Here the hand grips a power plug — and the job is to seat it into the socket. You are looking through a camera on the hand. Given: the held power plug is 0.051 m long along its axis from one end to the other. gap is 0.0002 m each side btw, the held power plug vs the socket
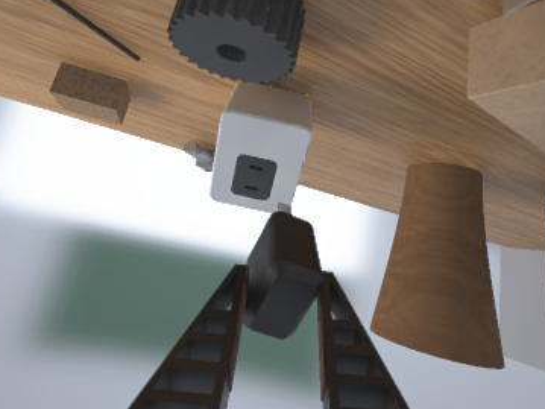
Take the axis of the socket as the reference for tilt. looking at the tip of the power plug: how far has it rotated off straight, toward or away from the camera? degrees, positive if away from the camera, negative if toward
+8°

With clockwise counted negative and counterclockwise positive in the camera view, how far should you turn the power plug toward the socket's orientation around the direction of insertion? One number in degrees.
+11°

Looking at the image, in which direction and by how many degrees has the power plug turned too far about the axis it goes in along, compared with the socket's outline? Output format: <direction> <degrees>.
clockwise 11

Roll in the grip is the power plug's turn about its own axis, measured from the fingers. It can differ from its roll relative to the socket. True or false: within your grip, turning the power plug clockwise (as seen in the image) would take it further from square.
True

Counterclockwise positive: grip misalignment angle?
-21°

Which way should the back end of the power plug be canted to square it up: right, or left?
It should be canted left.

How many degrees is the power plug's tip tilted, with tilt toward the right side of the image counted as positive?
-4°

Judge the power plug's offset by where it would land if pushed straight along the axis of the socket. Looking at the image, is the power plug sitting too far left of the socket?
No

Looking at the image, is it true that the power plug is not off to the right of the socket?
No

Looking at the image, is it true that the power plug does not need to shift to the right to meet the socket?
Yes
